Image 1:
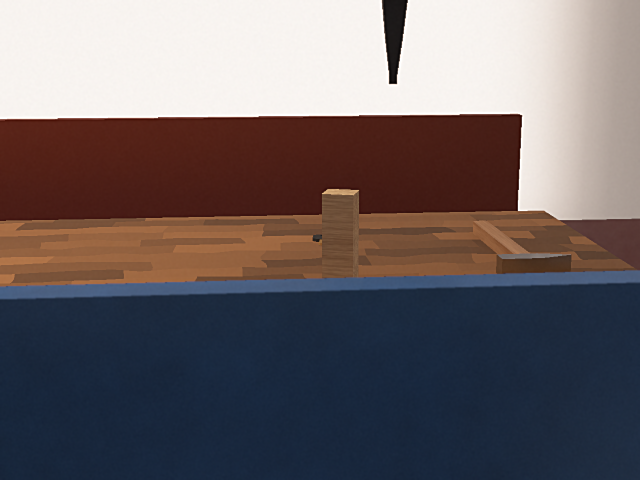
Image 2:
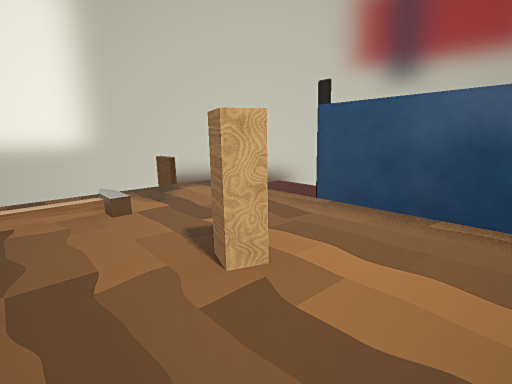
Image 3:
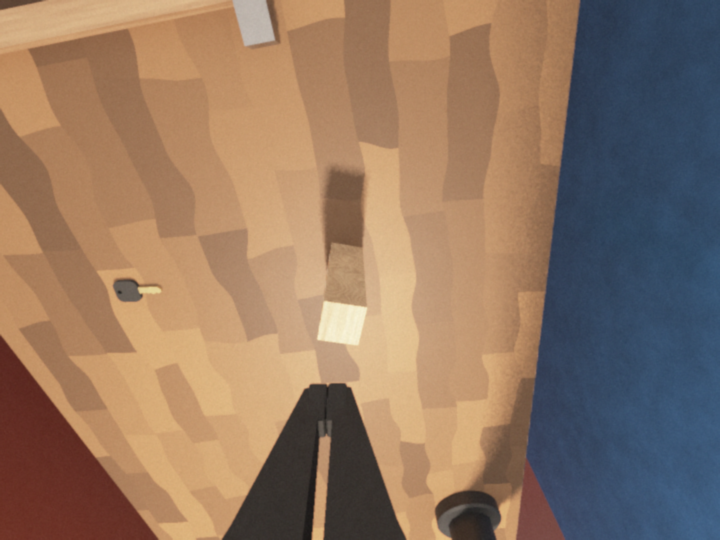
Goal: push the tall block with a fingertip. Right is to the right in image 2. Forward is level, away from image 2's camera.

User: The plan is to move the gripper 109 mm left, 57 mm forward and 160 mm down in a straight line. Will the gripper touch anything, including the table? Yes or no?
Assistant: No
